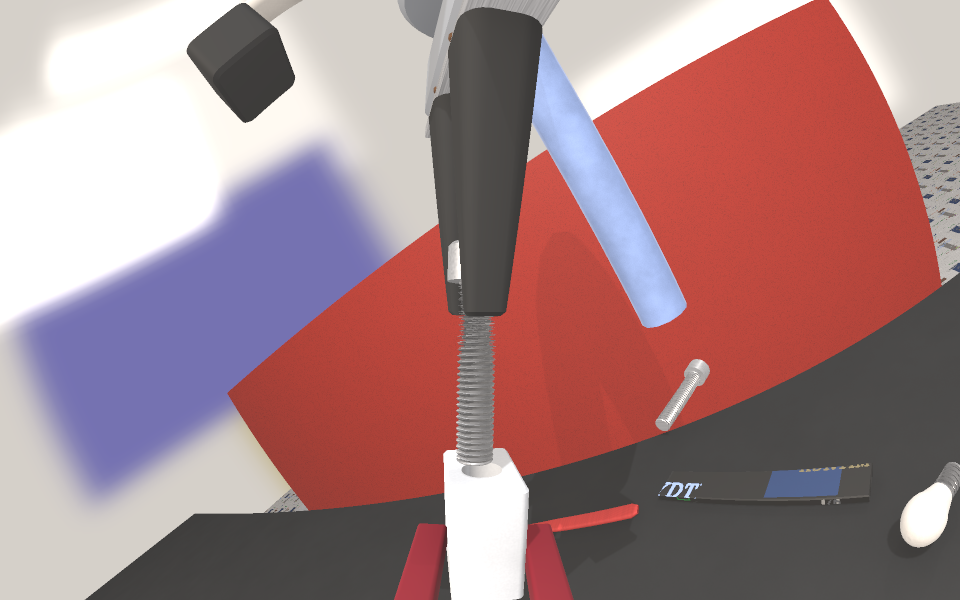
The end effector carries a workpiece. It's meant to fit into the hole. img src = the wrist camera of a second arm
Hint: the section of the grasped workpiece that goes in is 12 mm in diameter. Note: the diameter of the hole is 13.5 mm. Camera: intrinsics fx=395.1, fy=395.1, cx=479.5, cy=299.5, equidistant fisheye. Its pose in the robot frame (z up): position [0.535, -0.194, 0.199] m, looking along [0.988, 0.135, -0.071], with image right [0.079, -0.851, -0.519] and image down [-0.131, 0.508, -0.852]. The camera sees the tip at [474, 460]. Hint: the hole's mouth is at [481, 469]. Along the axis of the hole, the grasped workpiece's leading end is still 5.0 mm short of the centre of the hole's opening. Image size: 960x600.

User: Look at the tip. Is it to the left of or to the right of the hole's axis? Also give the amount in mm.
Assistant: 2.3 mm left

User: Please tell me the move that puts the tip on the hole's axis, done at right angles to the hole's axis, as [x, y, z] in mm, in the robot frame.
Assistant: [3.9, -1.4, -1.6]

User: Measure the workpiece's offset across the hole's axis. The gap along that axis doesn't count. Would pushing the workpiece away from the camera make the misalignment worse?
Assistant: No

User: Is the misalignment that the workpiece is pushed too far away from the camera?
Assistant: No

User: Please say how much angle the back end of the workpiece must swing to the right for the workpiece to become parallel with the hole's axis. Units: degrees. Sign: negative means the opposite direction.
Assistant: -1

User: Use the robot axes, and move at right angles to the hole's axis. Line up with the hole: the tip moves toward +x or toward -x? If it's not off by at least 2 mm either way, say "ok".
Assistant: +x

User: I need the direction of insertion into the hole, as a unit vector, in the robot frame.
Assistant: [-0.16, 0.50, -0.85]

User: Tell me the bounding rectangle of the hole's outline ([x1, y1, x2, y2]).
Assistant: [461, 462, 502, 477]

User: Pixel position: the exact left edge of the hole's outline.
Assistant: [461, 469]

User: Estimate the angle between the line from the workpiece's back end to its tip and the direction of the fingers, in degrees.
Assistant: 2

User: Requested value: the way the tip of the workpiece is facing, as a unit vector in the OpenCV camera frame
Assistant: [-0.02, 1.00, -0.06]

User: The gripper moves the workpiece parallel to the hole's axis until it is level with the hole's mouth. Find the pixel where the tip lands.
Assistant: [474, 474]

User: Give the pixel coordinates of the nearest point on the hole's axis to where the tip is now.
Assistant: [481, 455]

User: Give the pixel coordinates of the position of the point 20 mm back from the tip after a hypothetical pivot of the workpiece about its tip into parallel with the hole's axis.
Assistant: [474, 399]

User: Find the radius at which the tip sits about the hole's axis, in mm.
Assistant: 4.4
